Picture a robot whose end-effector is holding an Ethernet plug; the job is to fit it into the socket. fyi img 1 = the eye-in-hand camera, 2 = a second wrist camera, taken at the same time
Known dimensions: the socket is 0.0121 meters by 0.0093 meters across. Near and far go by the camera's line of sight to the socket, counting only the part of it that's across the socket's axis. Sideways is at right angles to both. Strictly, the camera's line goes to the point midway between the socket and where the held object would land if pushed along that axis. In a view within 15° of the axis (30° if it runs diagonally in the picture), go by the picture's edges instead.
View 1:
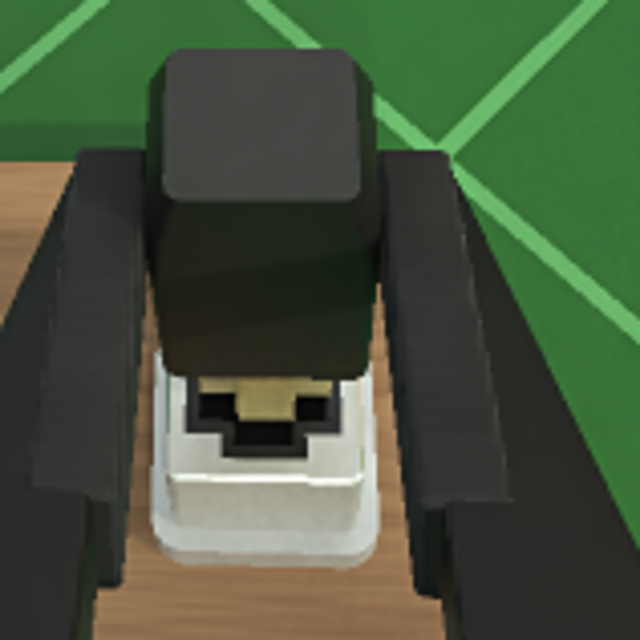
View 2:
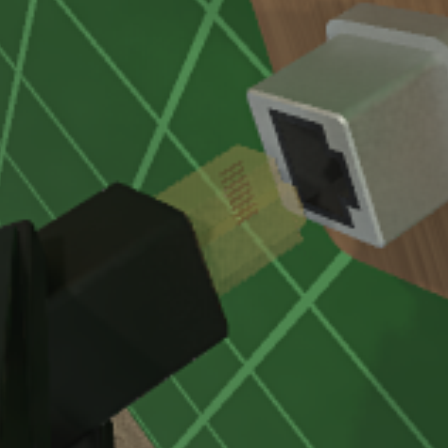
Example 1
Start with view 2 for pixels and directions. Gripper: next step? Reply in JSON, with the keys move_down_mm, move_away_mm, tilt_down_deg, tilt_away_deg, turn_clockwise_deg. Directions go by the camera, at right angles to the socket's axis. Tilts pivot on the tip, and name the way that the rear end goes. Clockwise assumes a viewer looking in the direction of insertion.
{"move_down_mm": 0.2, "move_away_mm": 0.1, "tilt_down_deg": 0, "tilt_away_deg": 0, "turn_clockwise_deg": 0}
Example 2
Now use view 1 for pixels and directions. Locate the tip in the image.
(265, 357)
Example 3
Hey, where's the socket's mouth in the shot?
(262, 382)
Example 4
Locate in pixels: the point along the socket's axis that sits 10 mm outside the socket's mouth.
(262, 343)
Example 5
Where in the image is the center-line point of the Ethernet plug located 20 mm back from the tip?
(263, 270)
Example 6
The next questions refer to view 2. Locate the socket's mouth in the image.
(310, 167)
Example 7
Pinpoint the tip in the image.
(271, 191)
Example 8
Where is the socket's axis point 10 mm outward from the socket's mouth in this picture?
(248, 208)
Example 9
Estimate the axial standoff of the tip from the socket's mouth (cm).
0.63
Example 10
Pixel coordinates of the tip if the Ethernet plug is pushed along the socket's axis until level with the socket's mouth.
(309, 165)
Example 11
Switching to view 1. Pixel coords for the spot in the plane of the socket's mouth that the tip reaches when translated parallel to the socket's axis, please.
(265, 381)
